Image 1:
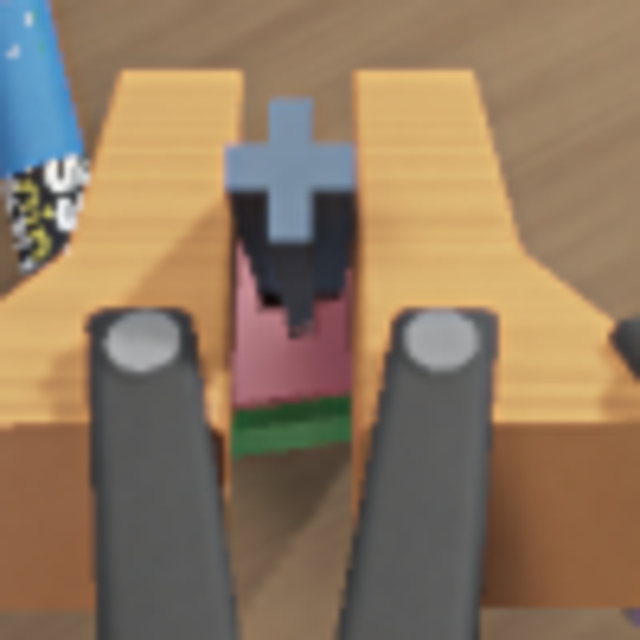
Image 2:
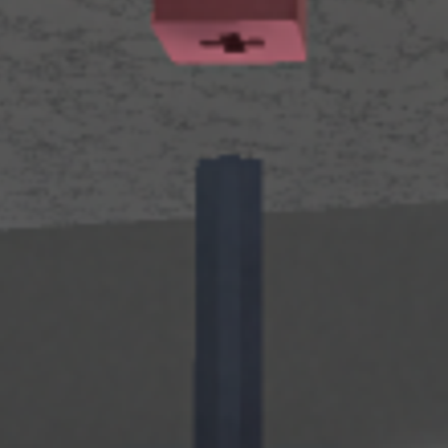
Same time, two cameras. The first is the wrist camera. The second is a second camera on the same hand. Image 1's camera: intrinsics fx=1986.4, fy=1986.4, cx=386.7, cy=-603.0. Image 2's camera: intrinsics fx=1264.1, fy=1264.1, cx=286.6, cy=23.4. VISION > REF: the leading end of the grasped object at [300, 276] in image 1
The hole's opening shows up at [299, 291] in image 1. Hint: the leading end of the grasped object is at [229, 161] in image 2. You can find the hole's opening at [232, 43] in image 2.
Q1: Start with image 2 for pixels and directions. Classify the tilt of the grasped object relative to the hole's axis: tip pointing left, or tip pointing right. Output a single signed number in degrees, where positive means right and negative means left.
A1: -1.1

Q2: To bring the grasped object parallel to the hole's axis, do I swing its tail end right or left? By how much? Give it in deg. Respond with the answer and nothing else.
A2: left, 1.1 degrees

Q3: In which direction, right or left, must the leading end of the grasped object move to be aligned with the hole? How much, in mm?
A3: 0.0 mm

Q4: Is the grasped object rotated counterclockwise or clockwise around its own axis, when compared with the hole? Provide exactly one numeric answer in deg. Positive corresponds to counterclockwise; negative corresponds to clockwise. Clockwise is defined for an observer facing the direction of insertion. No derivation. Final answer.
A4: -7.3

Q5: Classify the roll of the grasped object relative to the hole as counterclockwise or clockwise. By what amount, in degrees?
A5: clockwise, 7.3 degrees

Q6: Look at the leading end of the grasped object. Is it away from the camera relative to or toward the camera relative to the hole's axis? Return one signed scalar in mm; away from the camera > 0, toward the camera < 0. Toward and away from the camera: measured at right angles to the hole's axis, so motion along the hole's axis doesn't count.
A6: -0.1

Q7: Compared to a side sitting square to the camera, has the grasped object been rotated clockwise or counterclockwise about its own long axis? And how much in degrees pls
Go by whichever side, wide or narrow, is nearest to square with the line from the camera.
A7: Hard to tell from this view: somewhere between 5.0 degrees clockwise and 25.0 degrees counterclockwise. A closer look or another angle would help.
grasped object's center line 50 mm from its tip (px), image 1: [294, 210]
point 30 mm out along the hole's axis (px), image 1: [302, 259]
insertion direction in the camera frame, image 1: [-0.05, 0.48, 0.87]
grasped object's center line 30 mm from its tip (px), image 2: [228, 407]
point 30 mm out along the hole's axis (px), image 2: [226, 274]
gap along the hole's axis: 15.8 mm
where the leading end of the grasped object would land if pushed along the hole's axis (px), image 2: [231, 43]
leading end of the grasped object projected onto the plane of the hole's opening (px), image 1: [299, 291]
